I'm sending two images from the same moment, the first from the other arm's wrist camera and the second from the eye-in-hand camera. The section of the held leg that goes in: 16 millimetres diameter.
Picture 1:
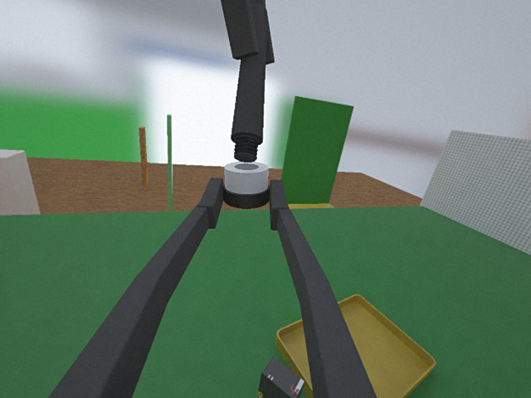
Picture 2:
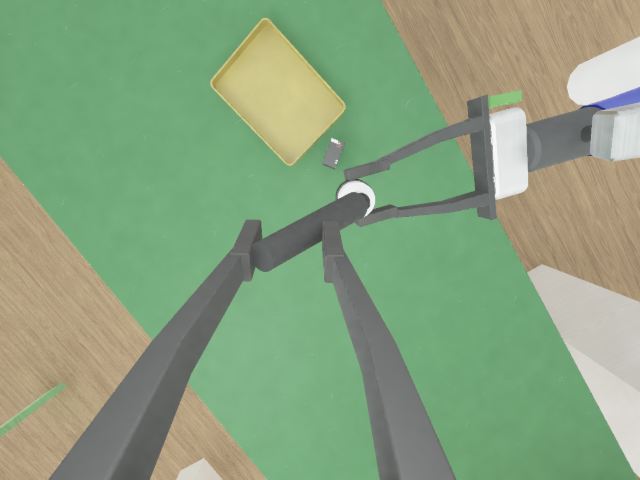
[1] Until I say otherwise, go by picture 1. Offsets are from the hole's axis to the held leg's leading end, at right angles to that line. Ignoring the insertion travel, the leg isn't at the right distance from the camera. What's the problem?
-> It's too close to the camera.

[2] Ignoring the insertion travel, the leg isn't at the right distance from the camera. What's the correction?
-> Move it farther from the camera.

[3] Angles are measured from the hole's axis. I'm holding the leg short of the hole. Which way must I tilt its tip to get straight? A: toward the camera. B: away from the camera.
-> B

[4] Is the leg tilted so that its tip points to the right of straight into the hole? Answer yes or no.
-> no

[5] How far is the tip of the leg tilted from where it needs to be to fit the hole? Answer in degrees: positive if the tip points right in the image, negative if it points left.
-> -4°
